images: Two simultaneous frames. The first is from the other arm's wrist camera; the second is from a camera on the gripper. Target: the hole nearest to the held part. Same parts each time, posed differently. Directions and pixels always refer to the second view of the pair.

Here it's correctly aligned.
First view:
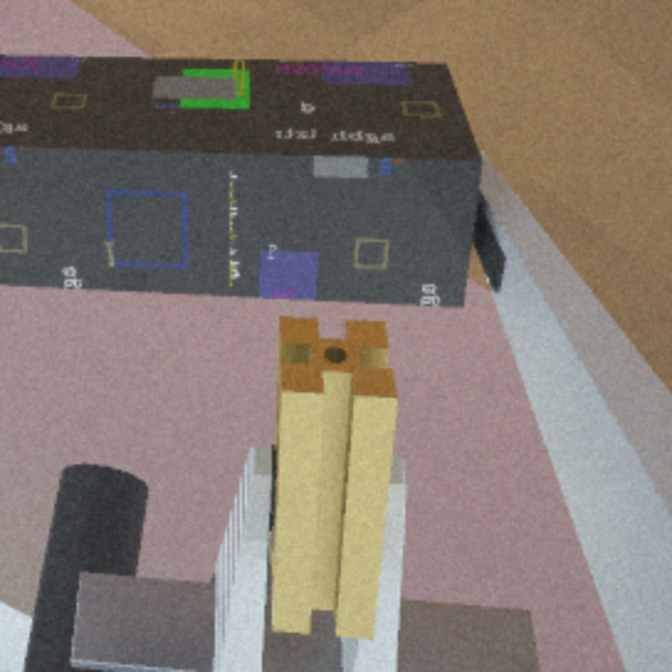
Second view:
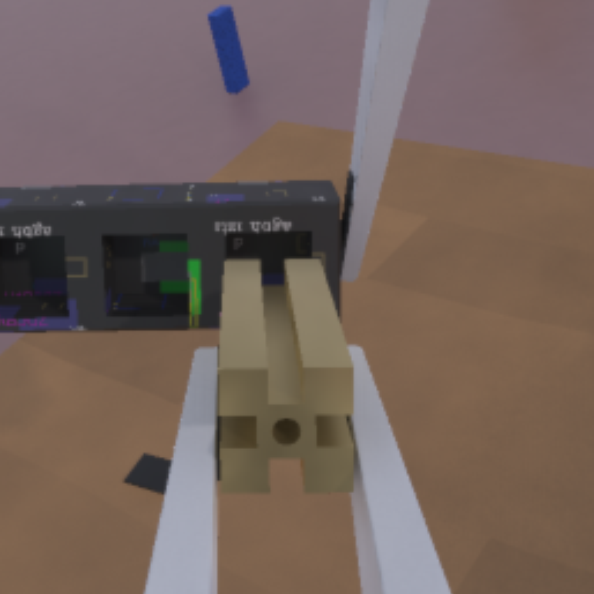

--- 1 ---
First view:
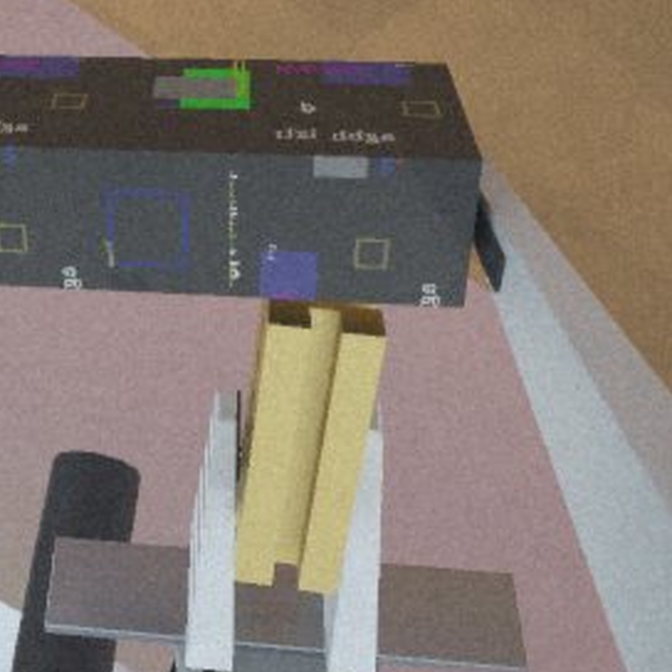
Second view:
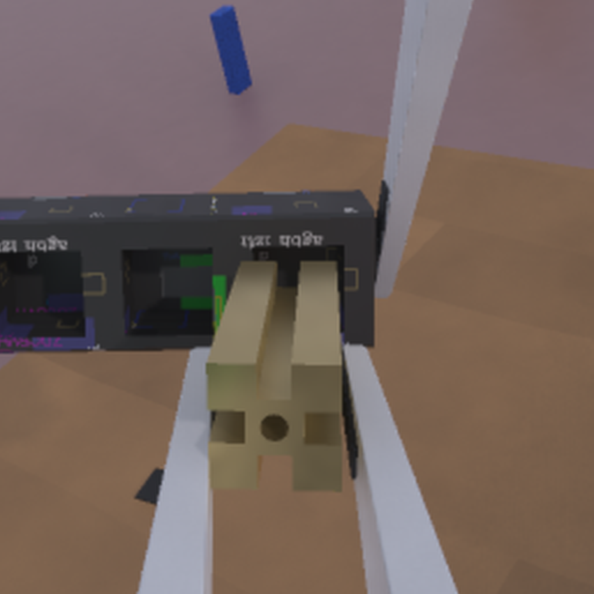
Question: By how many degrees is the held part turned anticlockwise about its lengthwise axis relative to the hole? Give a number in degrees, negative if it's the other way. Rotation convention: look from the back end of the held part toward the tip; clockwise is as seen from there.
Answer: 0

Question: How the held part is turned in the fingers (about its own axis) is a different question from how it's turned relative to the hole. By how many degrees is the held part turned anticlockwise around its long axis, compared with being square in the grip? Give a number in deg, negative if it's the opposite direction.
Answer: 0

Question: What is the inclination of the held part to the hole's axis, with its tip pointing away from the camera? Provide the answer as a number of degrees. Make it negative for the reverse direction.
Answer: +2

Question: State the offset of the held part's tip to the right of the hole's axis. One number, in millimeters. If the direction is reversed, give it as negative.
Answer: -3
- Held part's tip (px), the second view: [288, 307]
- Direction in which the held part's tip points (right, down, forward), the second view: [0.11, -0.20, 0.97]
